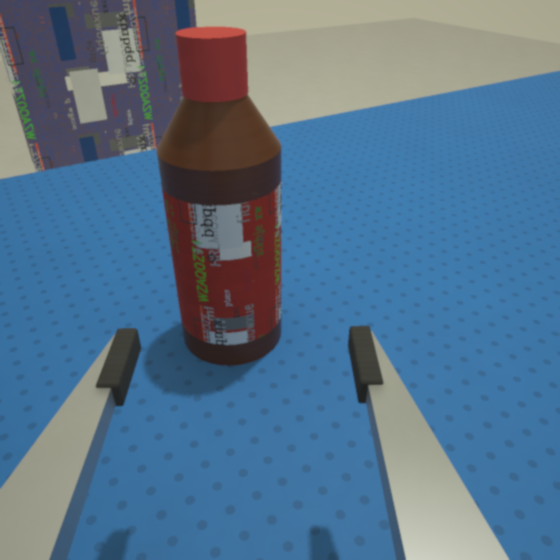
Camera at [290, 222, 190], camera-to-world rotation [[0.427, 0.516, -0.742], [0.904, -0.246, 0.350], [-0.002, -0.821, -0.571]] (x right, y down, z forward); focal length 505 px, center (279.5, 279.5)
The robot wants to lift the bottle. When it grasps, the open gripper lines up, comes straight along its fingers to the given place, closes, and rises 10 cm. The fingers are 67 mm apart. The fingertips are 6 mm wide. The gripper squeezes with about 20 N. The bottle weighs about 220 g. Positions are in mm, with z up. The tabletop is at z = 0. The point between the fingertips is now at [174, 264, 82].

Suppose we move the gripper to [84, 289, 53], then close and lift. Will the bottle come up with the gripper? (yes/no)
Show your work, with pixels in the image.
Open fingertips: [158, 260] and [291, 258]
Their height above the table: 53 mm
Way in: clear.
The fingers overlap it by 21 mm from their tips.
Width at the pads: 53 mm
Once gripped, the pads press on it about 15° from head-on.
Weight: about 220 g
Center of mass: [225, 231]
The pads can hold that.
Answer: yes

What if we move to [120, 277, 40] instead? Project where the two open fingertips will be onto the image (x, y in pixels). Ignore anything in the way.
[157, 328] and [303, 326]

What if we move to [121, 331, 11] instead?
[266, 342] and [393, 341]
